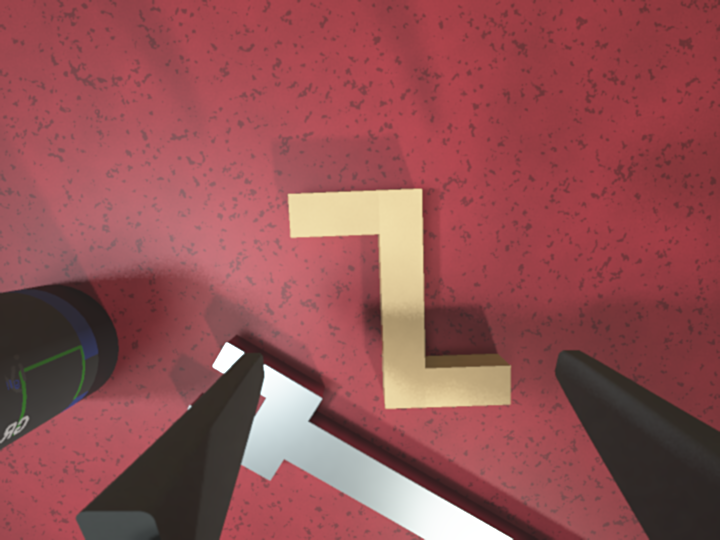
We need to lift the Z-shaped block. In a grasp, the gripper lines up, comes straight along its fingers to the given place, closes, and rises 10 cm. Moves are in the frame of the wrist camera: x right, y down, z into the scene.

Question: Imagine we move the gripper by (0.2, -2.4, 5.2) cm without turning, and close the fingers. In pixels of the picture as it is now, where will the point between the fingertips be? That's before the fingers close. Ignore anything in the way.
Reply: (399, 288)

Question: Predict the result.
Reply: It's held firmly, and lifts cleanly.
